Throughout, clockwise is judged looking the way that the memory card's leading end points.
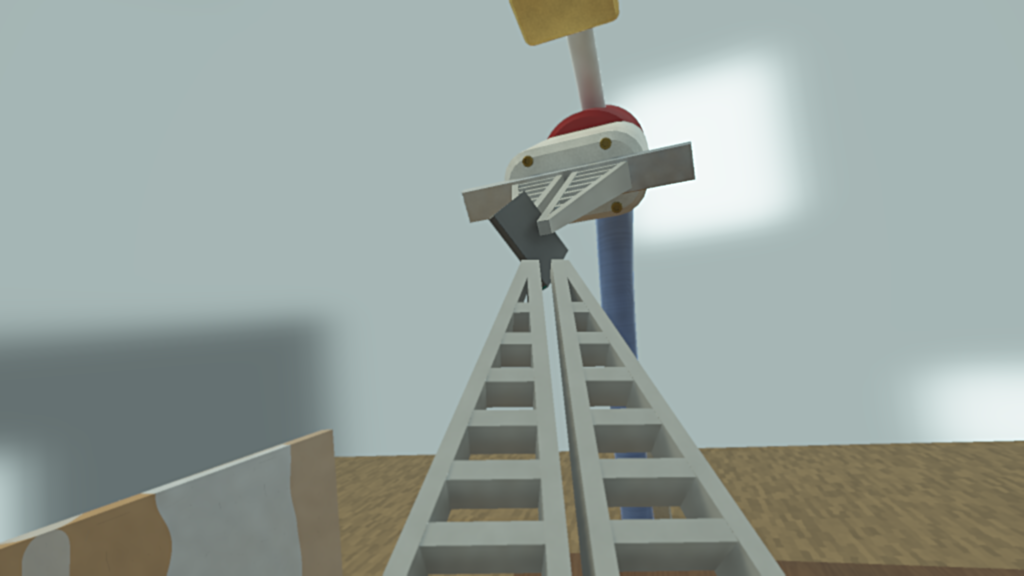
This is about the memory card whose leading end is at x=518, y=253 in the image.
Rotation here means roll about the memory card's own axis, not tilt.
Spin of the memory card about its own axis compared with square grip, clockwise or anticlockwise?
clockwise
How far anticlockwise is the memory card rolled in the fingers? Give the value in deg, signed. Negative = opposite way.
-24
